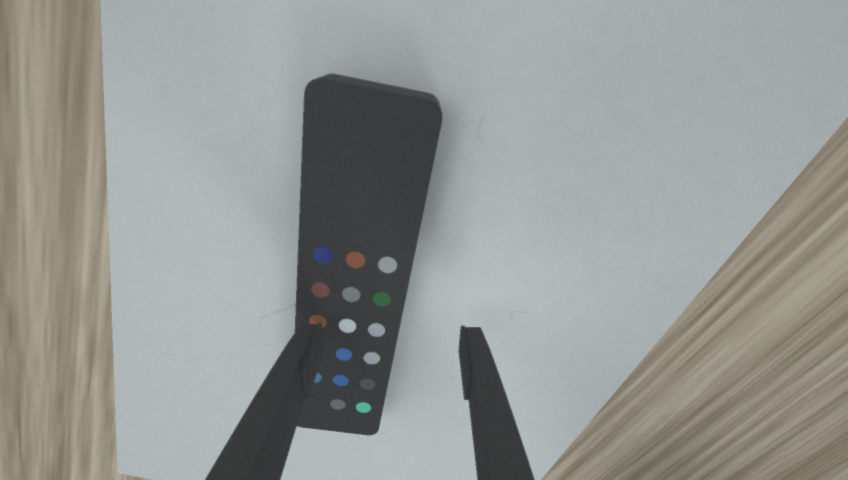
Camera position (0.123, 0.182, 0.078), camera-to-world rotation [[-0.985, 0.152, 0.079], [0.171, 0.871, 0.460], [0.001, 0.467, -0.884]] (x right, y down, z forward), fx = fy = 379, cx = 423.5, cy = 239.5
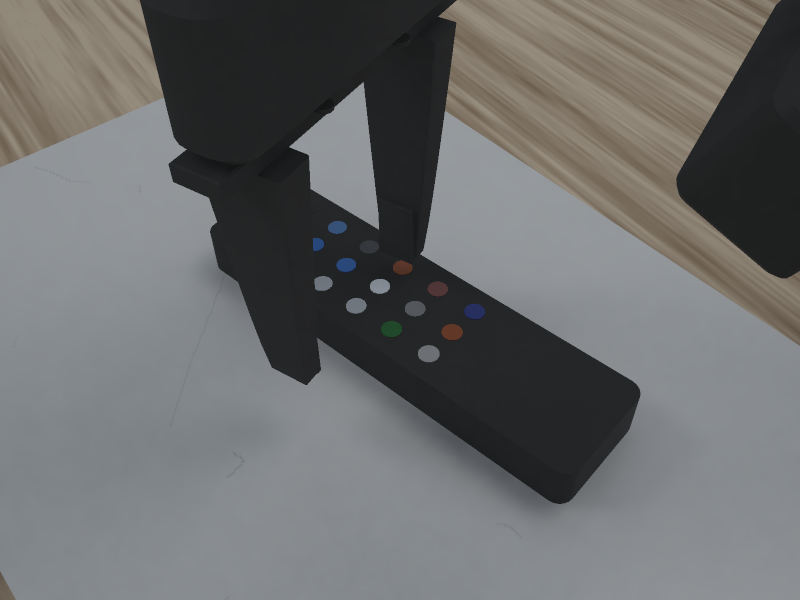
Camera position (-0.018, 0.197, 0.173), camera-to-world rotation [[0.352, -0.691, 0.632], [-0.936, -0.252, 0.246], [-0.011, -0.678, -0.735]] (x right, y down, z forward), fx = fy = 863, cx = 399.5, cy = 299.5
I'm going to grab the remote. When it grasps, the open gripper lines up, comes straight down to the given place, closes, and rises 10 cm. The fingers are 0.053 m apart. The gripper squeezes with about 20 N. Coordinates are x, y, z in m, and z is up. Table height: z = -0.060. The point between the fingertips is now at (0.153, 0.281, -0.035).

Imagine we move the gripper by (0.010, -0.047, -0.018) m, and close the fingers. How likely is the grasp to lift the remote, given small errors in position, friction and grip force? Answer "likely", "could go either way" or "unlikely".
unlikely

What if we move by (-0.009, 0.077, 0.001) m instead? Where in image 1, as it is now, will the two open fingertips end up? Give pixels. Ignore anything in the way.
(387, 456) and (498, 458)

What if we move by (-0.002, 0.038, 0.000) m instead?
(354, 400) and (475, 402)
